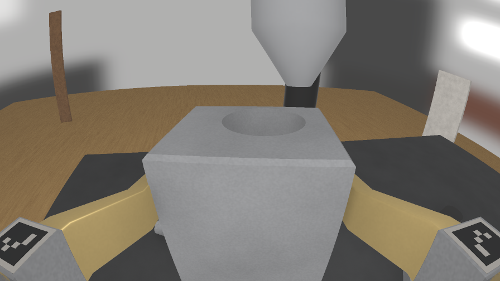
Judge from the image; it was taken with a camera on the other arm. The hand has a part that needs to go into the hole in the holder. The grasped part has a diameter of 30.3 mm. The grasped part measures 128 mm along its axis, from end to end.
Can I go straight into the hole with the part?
Not yet. Tilt the part's rear end 4 degrees to the near side, pivoting on its leading end. Move the part 12 mm left and 7 mm to the far side. Then slide it straight in.

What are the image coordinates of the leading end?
x=298, y=85

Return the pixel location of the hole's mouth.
x=263, y=119

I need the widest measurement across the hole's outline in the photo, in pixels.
84 px

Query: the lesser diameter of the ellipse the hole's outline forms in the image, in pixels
28 px

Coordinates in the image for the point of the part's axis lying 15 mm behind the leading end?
x=299, y=40

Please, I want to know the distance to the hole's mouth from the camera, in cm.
8.9 cm

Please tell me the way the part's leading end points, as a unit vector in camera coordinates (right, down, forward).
[0.02, 0.94, 0.35]

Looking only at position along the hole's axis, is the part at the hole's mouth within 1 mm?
no

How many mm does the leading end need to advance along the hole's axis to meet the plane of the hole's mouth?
15 mm

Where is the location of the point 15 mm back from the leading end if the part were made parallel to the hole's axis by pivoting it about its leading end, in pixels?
x=300, y=39

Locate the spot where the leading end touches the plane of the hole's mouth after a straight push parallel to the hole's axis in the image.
x=296, y=127

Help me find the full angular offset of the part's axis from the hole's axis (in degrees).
4 degrees
